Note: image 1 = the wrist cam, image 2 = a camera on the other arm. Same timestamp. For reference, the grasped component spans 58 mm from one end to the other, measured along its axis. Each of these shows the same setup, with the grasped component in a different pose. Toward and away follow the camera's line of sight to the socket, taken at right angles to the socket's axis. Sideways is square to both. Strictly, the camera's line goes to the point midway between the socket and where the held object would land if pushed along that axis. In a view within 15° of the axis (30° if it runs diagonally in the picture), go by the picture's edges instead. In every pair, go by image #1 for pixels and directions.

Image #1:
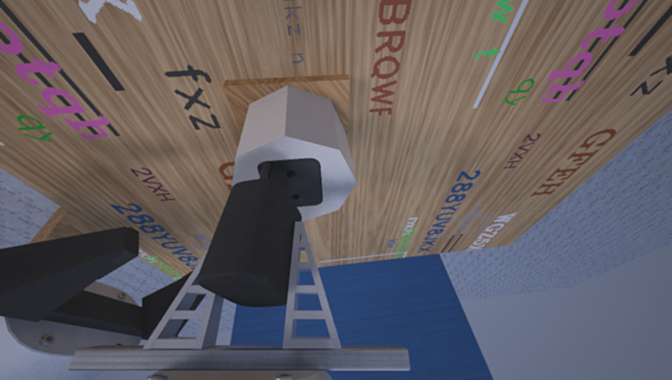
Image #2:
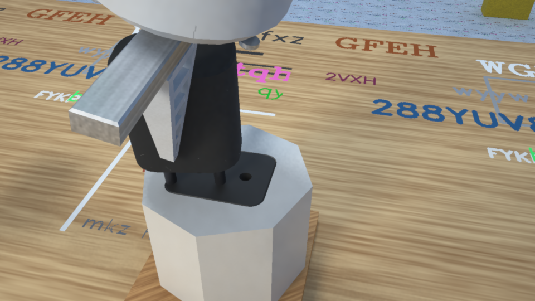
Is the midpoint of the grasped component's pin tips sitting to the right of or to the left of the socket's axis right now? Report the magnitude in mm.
left, 9 mm
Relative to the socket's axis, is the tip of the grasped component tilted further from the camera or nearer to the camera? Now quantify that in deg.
nearer, 2°
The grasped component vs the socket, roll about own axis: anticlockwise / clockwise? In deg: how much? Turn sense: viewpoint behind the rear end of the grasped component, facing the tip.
anticlockwise, 12°
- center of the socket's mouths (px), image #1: (293, 186)
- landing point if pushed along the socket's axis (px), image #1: (275, 177)

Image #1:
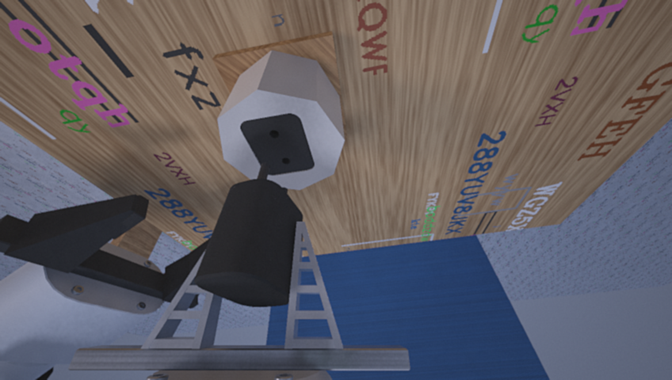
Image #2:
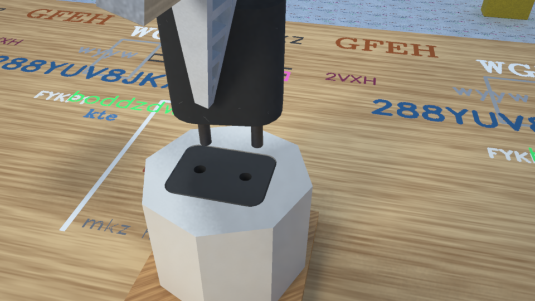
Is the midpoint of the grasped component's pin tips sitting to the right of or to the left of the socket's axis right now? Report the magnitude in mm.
0 mm
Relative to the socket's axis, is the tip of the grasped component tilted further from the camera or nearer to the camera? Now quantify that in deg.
nearer, 1°
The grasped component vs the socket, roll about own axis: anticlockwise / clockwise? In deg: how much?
anticlockwise, 9°
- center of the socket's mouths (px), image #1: (280, 148)
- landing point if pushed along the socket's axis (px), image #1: (279, 156)

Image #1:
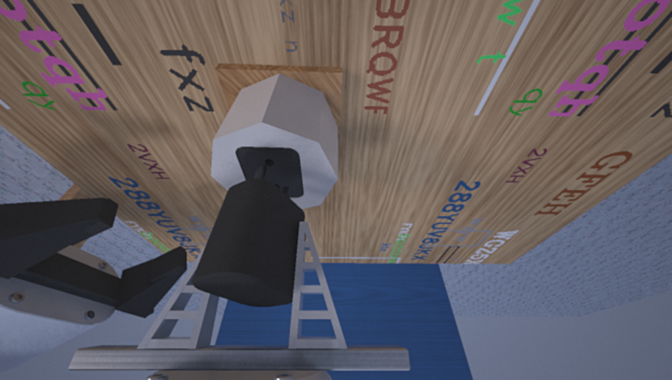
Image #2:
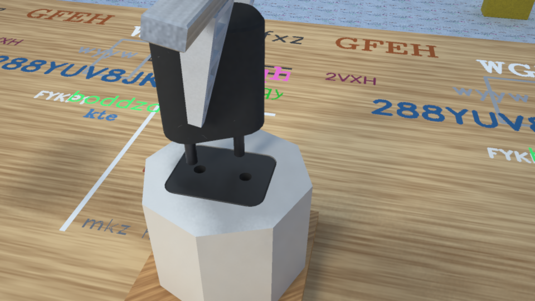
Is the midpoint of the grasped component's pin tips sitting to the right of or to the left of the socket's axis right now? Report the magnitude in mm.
right, 1 mm
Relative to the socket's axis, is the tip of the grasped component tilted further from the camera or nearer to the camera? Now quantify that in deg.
0°
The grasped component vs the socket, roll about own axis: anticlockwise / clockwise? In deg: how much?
anticlockwise, 30°
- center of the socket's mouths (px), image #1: (272, 175)
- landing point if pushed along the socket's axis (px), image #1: (276, 171)

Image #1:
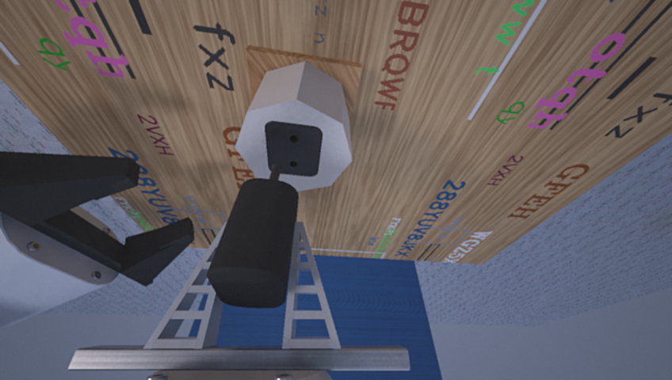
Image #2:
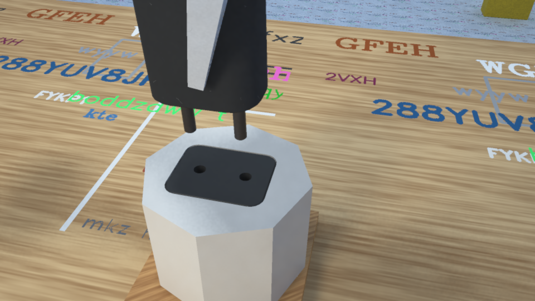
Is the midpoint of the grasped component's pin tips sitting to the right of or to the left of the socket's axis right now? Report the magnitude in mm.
left, 6 mm
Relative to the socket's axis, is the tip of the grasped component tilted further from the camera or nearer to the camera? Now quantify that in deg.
further, 2°
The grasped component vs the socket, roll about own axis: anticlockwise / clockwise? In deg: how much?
clockwise, 2°
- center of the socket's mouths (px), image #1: (293, 152)
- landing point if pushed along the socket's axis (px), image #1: (283, 151)

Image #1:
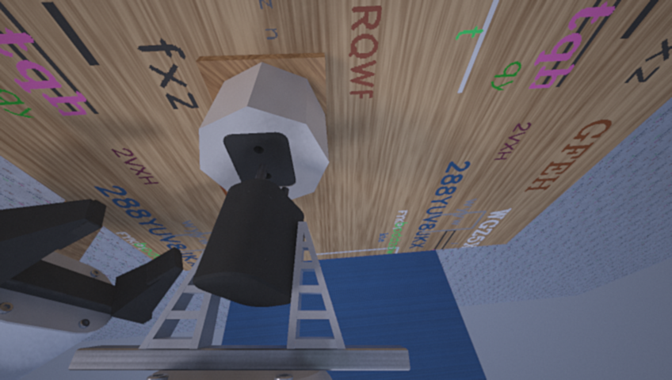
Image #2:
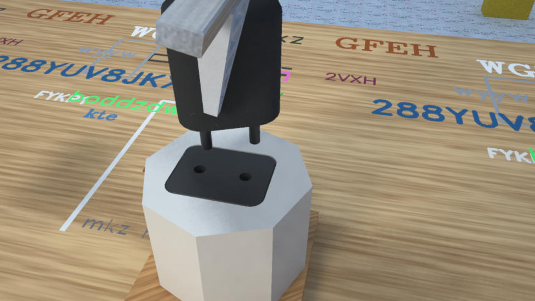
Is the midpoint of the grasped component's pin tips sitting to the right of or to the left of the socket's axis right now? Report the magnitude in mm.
right, 7 mm
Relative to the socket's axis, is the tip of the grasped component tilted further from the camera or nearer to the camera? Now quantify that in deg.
nearer, 2°
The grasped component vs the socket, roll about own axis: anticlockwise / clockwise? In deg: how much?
anticlockwise, 24°
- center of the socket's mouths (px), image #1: (263, 163)
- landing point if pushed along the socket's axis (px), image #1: (276, 165)
